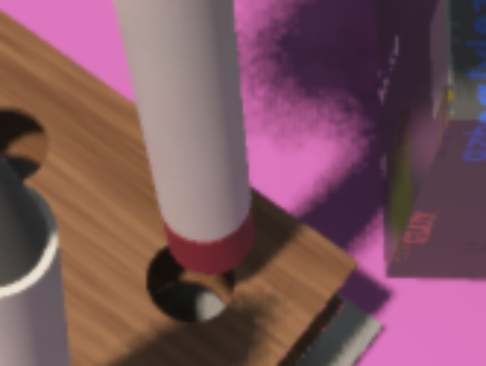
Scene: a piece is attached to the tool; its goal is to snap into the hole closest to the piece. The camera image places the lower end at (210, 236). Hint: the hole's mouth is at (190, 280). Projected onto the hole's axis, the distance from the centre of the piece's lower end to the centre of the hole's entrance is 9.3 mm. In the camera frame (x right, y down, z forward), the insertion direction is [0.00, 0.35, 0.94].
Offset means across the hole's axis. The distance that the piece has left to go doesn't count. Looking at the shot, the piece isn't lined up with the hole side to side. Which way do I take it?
Left
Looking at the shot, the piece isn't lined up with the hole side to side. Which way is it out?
Right
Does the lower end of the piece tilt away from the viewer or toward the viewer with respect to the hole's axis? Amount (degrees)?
2° away
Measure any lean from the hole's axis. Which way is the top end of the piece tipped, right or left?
It's tipped left.
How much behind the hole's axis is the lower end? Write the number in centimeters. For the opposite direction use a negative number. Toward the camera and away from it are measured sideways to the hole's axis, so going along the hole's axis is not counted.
0.36
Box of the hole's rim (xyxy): [145, 239, 235, 322]
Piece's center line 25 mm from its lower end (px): (199, 165)
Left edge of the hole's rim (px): (146, 275)
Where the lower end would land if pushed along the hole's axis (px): (207, 260)
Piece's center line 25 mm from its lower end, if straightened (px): (220, 162)
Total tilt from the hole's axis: 6°
